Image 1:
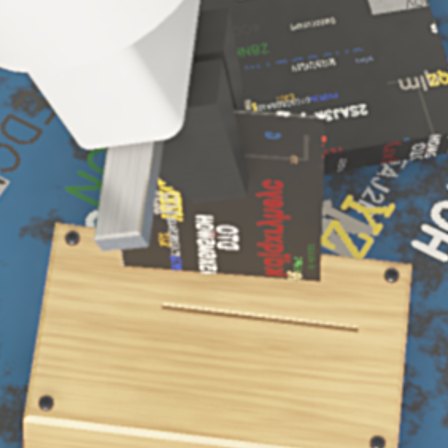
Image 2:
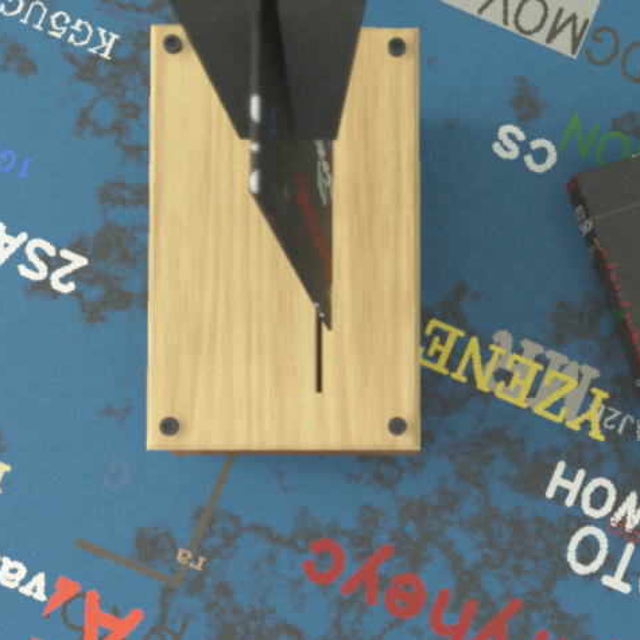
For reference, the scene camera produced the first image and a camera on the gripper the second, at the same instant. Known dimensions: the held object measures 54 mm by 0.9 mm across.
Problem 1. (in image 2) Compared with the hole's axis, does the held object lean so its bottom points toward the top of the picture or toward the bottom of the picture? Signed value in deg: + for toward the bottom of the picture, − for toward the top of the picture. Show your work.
Bottom at (330, 208)
50 mm back along its center line: (299, 105)
If it were straight, that would be at (321, 130)
The difference has a component of 24.9 px toward the top of the picture
At about 6.22 px/mm, that's 24.9 / 6.22 = 4.0 mm
Its rear end leans asin(4.0 / 50) = 5° that way, so its bottom points toward the bottom of the picture
Answer: +5
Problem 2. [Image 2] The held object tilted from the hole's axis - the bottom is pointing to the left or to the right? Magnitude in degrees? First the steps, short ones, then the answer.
Bottom at (330, 208)
50 mm back along its center line: (299, 105)
If it were straight, that would be at (321, 130)
The difference has a component of 22.4 px to the left
At about 6.33 px/mm, that's 22.4 / 6.33 = 3.5 mm
Its rear end leans asin(3.5 / 50) = 4° that way, so its bottom points to the right
Answer: 4 degrees right
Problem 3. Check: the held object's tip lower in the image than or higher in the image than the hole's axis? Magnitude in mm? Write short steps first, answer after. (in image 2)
Bottom at (330, 208), hole at (319, 276)
Gap along the axis ≈ 16.3 mm
Pushed straight in, it lands at (333, 225)
Its miss has a component of 51.0 px toward the top of the picture
Scale that way ≈ 4.2 px/mm
Offset = 51.0 / 4.2 = 12.1 mm
Answer: 12.1 mm higher
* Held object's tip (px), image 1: (221, 273)
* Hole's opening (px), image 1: (259, 317)
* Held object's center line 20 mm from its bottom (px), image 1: (219, 238)
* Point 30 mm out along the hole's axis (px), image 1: (268, 262)
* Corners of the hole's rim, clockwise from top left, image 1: (165, 304), (355, 326), (355, 331), (164, 309)
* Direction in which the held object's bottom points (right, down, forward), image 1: [0.09, 0.39, 0.91]
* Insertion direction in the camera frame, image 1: [0.01, 0.45, 0.89]
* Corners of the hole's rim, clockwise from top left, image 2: (316, 165), (322, 165), (322, 389), (315, 389)
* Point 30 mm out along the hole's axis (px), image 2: (312, 251)
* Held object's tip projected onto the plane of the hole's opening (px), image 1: (217, 302)
